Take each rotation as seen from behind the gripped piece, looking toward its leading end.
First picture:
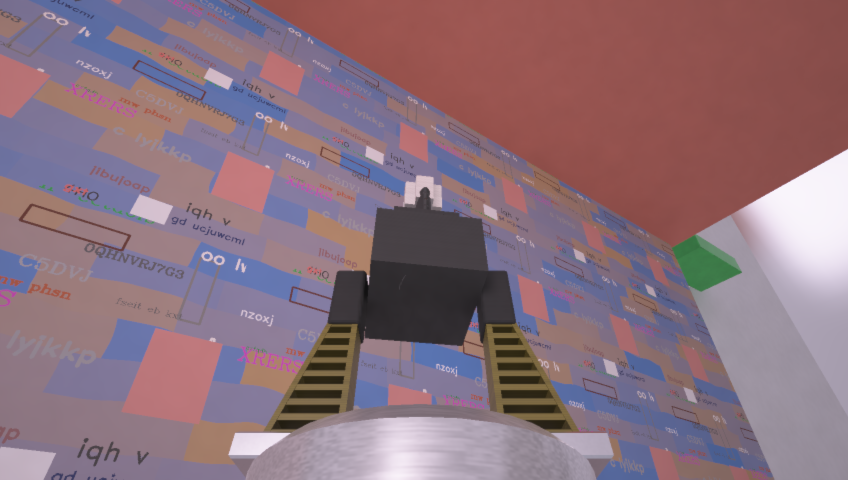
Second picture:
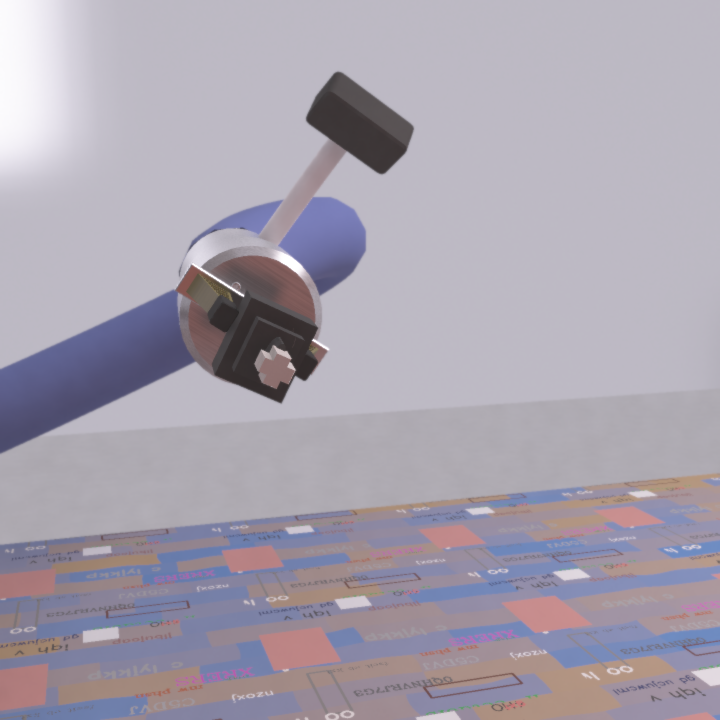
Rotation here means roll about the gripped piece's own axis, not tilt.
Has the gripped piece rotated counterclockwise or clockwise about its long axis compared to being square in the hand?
clockwise
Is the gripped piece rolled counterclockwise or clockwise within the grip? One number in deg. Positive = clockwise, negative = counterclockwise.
+8
